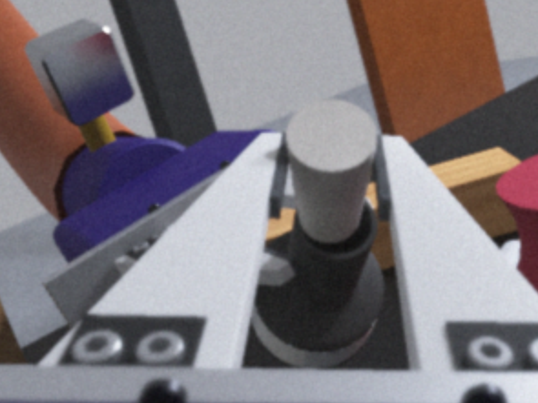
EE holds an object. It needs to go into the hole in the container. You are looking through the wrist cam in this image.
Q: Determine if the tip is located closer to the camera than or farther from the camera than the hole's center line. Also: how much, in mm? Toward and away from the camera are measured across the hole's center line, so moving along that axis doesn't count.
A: 1 mm closer
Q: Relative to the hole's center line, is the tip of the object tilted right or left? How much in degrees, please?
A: 6 deg right
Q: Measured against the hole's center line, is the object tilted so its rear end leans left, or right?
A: Left
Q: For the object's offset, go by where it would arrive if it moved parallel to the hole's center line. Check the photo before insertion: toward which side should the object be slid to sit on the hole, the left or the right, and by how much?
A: The right, 2 mm
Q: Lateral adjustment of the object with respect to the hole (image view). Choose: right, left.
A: Right
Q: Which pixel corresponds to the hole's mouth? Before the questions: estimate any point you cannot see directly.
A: (336, 221)
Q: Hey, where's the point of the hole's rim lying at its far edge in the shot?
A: (343, 191)
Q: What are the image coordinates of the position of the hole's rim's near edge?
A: (328, 252)
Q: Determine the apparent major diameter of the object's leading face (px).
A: 59
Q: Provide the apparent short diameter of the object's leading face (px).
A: 51
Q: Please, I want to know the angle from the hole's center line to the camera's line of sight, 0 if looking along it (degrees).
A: 31
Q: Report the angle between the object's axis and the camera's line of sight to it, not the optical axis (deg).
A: 31
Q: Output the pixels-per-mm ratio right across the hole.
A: 3.7
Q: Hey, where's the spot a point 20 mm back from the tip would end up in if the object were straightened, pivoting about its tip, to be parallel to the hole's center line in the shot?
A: (339, 175)
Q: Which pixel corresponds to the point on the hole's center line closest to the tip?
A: (337, 216)
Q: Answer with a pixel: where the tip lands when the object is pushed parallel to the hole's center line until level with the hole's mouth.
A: (328, 221)
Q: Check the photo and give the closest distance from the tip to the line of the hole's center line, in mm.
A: 2
